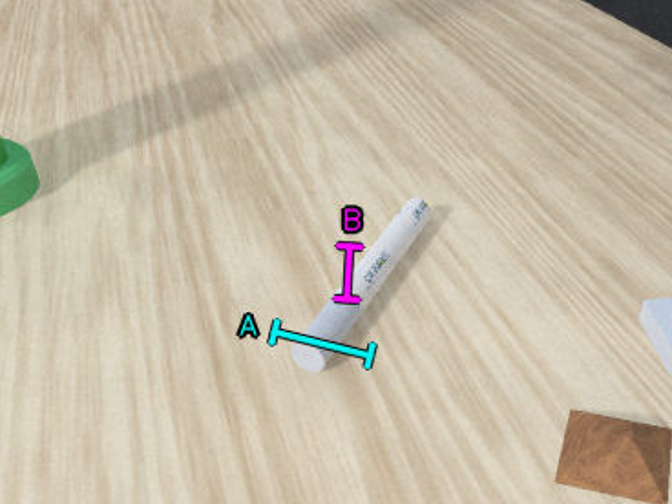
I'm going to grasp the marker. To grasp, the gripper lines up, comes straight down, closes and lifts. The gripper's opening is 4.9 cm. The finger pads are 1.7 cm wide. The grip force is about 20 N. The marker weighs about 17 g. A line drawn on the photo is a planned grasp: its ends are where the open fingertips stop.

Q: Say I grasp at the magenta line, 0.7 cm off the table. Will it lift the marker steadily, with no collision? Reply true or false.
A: false
